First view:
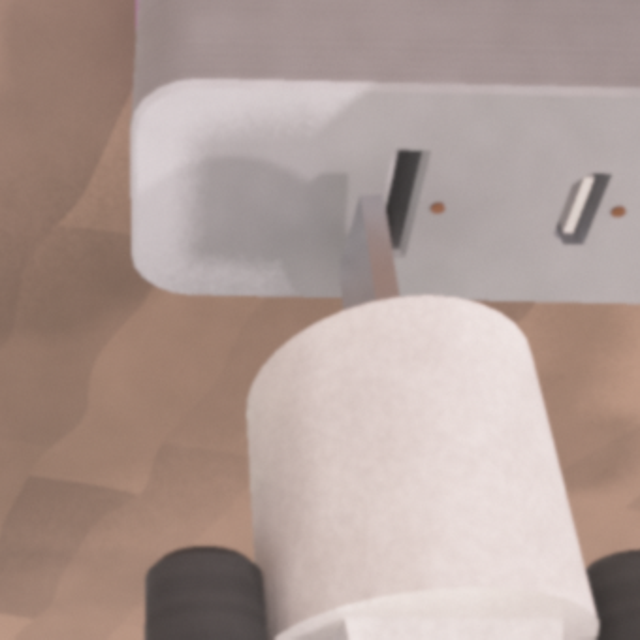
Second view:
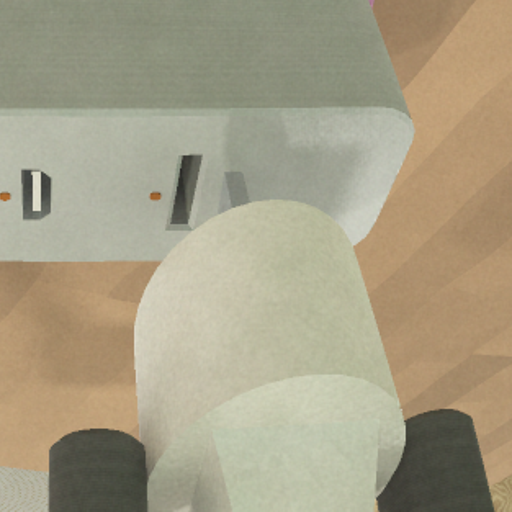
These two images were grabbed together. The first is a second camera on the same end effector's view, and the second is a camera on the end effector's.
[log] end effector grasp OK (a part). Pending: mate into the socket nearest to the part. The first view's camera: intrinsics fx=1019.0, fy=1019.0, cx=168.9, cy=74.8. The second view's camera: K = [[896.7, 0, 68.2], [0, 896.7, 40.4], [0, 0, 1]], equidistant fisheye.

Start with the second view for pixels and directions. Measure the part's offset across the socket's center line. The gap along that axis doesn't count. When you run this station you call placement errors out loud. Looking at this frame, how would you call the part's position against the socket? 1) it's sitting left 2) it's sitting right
2
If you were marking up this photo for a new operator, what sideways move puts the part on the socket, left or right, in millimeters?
Left, 6 mm
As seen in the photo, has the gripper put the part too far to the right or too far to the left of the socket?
It has put it too far to the right.
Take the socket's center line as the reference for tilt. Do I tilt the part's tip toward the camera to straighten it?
Yes.
